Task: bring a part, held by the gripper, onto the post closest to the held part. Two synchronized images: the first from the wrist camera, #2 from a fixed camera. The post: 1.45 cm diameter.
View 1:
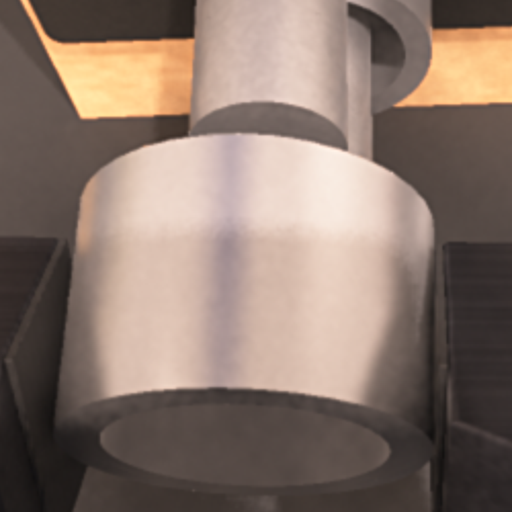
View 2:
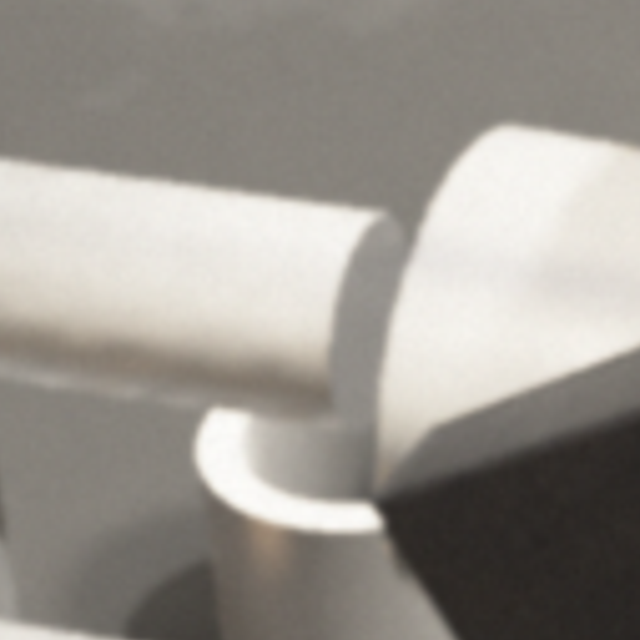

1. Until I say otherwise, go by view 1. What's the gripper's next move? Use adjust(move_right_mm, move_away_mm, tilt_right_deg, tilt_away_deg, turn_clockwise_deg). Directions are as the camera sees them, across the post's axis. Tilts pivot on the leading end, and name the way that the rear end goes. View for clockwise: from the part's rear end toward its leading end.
adjust(0.6, -1.6, 1, -2, 0)
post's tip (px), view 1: x=268, y=147
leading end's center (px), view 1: x=260, y=225
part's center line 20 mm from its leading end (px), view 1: x=247, y=438
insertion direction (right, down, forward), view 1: [-0.02, -0.93, 0.37]
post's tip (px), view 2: x=372, y=324
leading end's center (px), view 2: x=471, y=365
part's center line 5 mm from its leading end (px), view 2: x=542, y=379
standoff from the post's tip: 7.2 mm
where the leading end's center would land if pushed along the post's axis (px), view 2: x=369, y=349
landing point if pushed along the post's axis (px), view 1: x=262, y=156

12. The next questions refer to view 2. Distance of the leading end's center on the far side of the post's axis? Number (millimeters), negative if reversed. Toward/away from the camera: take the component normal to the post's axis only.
+0.1
